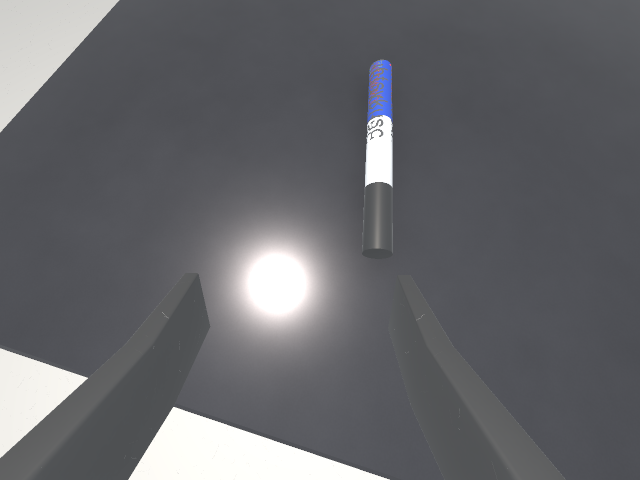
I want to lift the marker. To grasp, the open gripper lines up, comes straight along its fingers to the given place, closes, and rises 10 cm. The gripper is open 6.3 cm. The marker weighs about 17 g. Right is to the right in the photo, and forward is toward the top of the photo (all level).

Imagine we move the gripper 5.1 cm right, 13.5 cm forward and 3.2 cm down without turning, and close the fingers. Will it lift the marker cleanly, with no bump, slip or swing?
No

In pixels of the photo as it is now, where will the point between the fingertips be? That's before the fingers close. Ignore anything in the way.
[389, 92]

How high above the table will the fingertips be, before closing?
2.2 cm

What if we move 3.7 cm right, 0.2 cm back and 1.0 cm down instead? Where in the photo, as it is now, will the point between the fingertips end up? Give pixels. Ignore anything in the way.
[400, 314]

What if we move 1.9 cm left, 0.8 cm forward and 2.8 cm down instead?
[260, 294]

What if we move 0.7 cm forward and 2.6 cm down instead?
[302, 297]

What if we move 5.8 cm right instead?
[469, 303]

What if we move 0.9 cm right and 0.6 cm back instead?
[324, 320]

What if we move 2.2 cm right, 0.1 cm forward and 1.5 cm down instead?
[359, 305]

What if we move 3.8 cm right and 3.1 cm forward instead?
[401, 221]
